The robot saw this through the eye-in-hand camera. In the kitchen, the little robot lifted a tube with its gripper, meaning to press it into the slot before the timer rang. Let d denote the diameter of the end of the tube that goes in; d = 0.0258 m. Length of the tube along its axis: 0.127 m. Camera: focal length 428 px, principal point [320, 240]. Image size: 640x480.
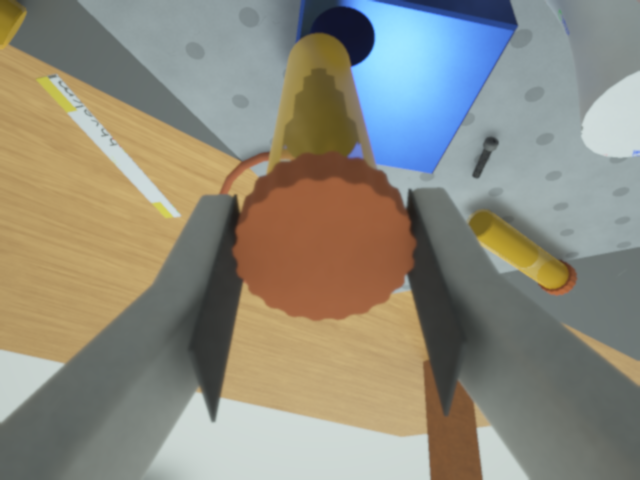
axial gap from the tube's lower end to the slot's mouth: 4.3 mm
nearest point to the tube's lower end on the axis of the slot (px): [341, 45]
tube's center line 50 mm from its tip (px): [319, 108]
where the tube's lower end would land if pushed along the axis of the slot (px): [319, 60]
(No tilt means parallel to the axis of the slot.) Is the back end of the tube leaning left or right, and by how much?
Right, 3°
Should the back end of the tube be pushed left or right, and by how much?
Left, 3°
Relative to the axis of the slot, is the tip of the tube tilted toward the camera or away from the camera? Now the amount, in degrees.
away, 21°
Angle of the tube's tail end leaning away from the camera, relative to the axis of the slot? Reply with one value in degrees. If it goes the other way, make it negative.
-21
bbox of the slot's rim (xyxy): [309, 6, 375, 68]
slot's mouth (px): [342, 39]
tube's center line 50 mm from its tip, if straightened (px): [308, 153]
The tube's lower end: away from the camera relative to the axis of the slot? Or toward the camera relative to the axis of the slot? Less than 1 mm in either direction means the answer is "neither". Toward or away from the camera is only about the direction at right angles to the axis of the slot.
away
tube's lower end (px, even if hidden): [318, 66]
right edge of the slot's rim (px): [375, 42]
